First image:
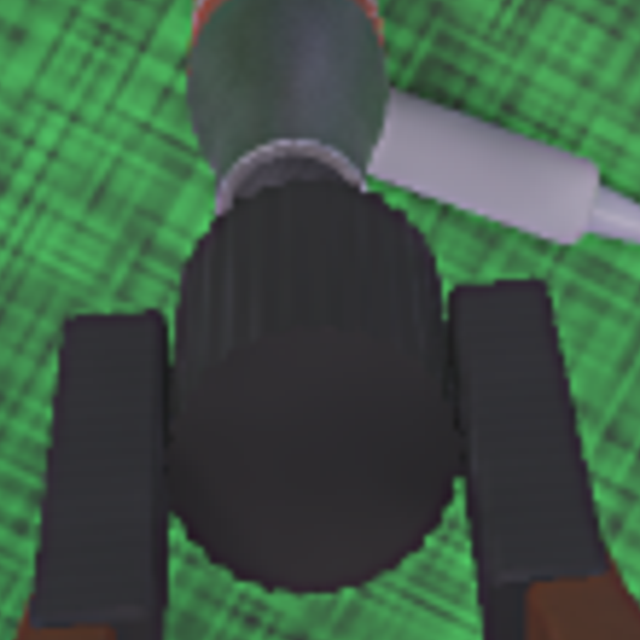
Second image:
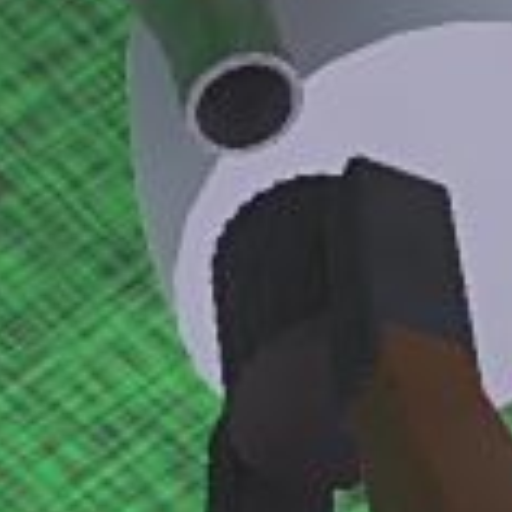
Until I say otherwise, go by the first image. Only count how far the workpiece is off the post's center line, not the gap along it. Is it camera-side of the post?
Yes.
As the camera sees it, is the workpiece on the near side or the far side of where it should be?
the near side
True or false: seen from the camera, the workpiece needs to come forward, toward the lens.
False
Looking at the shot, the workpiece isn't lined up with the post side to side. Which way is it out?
Right
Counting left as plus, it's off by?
-1.1 mm
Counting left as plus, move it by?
1.1 mm
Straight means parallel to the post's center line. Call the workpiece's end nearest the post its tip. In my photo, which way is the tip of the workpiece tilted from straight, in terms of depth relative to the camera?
Toward the camera
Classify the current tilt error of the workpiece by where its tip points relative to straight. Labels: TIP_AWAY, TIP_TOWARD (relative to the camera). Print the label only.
TIP_TOWARD
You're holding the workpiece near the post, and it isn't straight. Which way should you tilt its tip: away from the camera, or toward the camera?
away
